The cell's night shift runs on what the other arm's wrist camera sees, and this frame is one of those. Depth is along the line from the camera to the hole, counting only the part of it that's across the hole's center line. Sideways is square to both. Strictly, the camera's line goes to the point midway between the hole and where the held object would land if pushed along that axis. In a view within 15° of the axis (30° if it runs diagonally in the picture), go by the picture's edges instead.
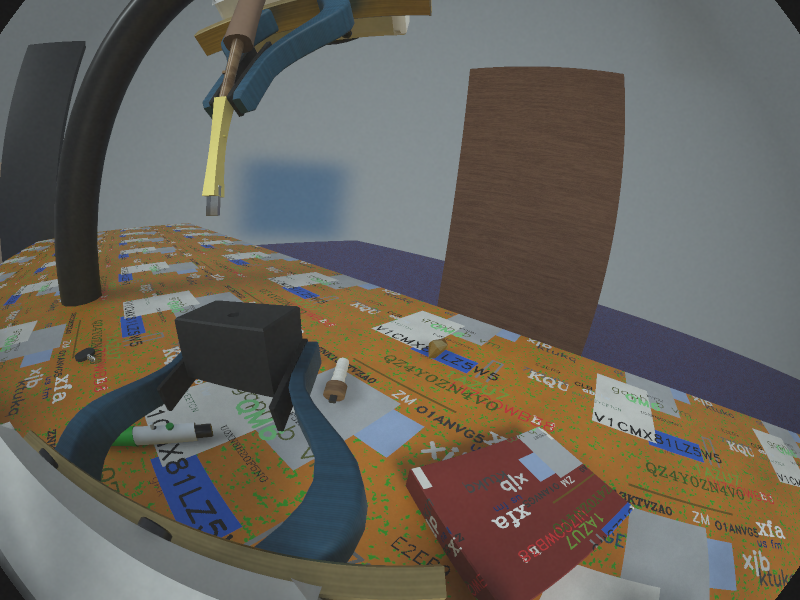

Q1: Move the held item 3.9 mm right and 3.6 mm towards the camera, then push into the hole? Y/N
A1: No. Swing the held item's back end 3° left, pivoting on its tip. Roll it 21° clockwise, as seen from its back end. Then make that move, and push it straight in.
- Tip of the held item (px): [212, 215]
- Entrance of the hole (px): [234, 314]
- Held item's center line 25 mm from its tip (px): [220, 129]
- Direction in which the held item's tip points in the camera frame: [-0.06, 0.97, 0.24]
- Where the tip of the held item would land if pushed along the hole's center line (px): [221, 313]
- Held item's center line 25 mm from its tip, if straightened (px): [216, 129]
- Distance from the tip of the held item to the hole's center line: 5.3 mm
